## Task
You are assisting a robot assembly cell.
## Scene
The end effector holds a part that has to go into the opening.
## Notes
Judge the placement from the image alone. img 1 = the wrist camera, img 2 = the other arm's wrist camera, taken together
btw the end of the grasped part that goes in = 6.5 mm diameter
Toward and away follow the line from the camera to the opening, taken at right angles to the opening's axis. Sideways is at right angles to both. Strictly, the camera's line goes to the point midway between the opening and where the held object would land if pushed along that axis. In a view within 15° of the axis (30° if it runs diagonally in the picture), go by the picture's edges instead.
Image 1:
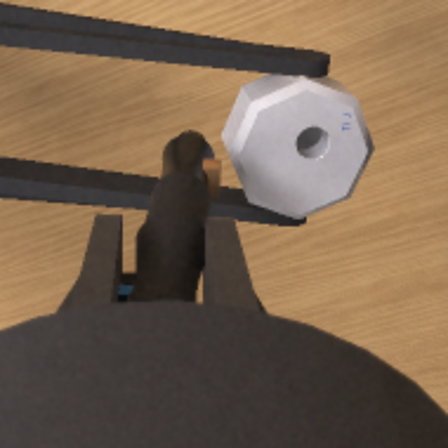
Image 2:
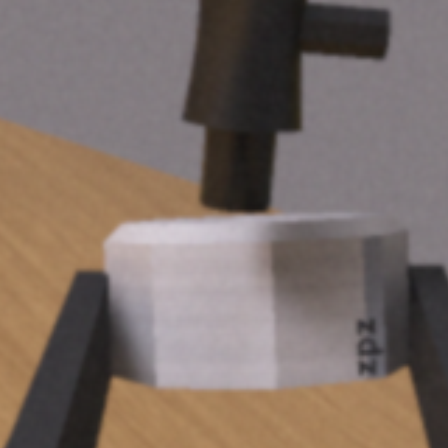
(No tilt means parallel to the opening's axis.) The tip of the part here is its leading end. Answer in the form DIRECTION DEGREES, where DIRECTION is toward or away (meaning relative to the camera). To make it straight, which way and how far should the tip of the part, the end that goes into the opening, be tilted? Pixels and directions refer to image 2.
toward 9
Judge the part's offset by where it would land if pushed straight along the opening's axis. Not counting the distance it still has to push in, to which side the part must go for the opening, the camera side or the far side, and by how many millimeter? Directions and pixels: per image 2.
To the far side, 26.4 mm.
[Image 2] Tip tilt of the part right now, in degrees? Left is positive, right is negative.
+7°
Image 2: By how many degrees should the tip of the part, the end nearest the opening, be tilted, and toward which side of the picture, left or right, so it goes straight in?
7° to the right
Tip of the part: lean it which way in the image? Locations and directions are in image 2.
Right
